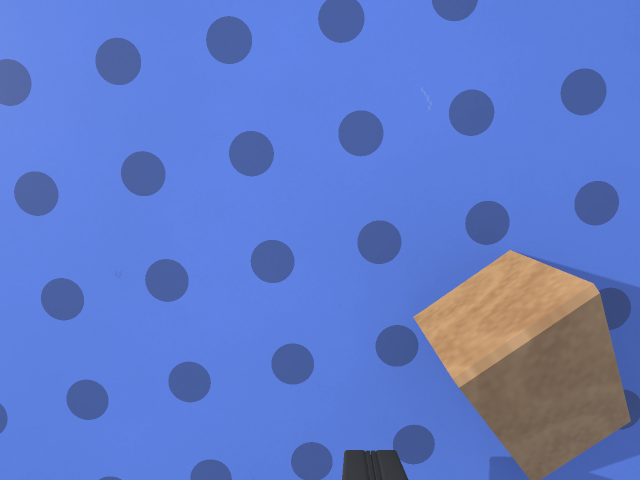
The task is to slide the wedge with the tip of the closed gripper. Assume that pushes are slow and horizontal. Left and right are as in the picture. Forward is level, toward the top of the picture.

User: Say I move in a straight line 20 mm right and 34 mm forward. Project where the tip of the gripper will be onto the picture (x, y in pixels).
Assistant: (469, 330)

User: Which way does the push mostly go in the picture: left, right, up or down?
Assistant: up

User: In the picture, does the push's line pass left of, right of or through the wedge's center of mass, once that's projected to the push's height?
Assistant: Left of it

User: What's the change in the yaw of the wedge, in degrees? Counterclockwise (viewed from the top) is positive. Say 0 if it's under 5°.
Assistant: -32

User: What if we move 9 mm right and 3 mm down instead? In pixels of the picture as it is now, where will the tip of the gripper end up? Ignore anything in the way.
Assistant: (410, 473)

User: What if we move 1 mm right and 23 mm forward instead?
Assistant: (375, 377)
